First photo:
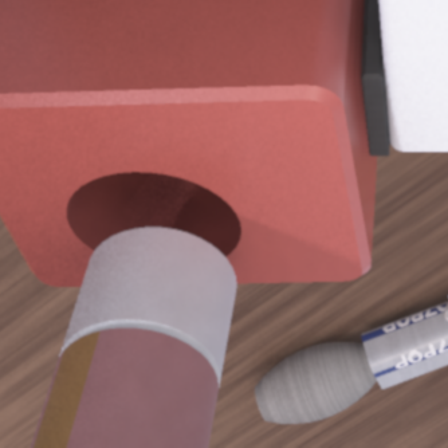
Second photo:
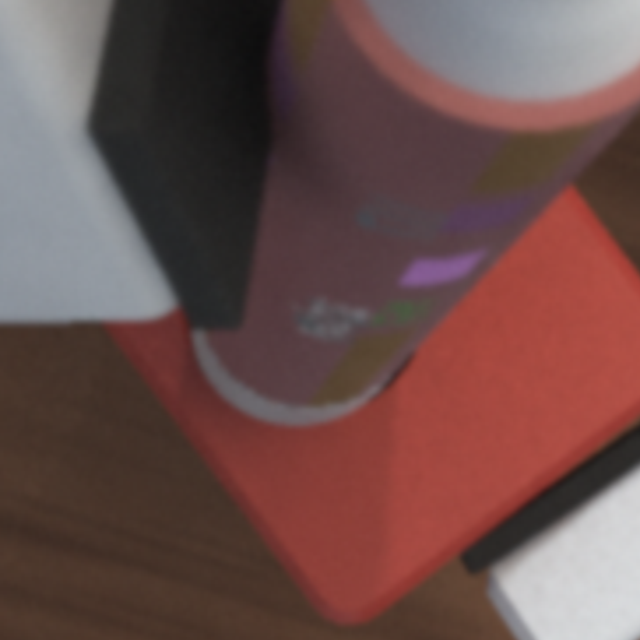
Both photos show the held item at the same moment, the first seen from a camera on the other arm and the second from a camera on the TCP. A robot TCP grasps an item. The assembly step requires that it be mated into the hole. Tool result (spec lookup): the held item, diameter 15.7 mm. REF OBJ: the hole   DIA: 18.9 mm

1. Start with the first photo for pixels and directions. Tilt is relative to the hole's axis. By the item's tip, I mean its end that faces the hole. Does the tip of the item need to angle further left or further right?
Further left

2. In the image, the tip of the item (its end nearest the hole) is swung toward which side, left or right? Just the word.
right

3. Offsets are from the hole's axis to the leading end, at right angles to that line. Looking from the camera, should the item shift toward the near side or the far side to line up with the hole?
Near side

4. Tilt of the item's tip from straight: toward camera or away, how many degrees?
Away, 10.6°

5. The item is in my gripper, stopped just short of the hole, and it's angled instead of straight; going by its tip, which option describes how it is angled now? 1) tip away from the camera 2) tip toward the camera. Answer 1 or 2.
1

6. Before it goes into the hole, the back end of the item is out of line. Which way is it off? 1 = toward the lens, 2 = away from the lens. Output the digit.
1

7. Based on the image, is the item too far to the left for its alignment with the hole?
No

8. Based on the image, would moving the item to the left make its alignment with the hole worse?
No
